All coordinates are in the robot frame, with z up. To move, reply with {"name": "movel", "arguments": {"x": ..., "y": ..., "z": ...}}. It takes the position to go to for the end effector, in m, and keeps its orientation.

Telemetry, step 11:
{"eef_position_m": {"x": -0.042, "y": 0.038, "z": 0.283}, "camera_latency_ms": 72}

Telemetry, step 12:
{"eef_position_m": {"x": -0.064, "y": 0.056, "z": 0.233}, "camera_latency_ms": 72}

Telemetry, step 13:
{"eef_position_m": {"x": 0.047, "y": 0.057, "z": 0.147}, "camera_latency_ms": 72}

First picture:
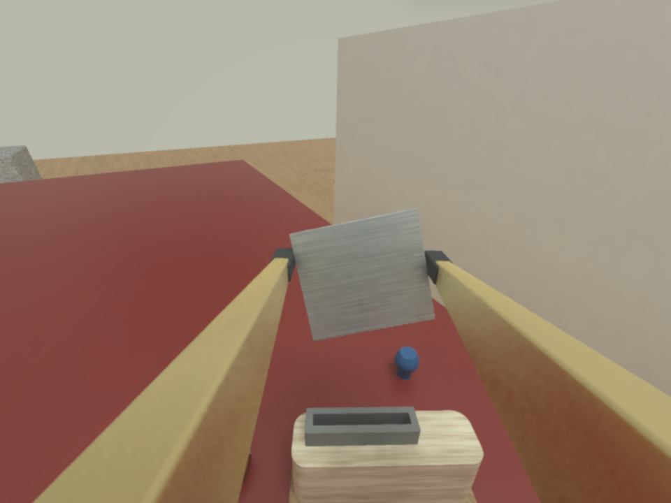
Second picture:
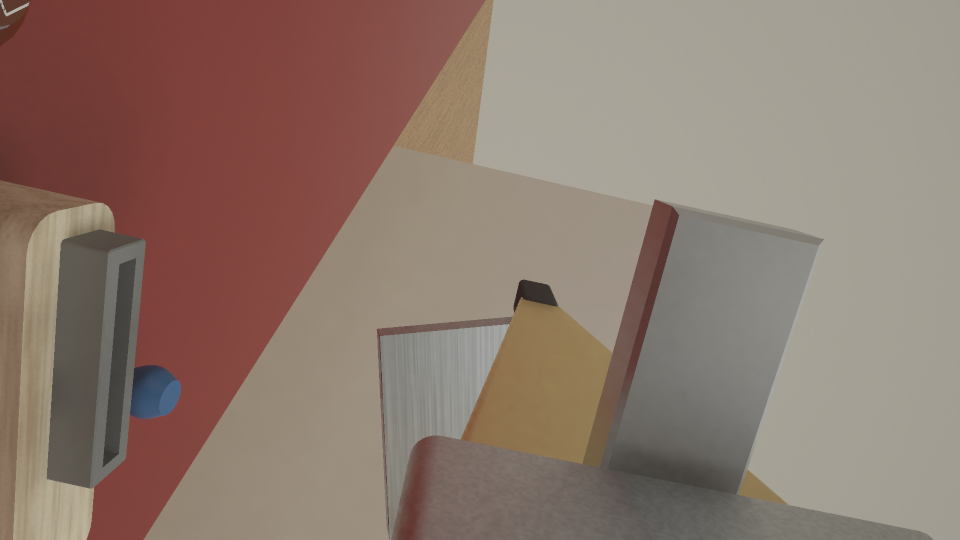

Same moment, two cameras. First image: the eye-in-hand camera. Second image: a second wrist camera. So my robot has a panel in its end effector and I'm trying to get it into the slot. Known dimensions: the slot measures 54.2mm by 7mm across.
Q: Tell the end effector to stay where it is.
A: {"name": "movel", "arguments": {"x": 0.047, "y": 0.057, "z": 0.147}}
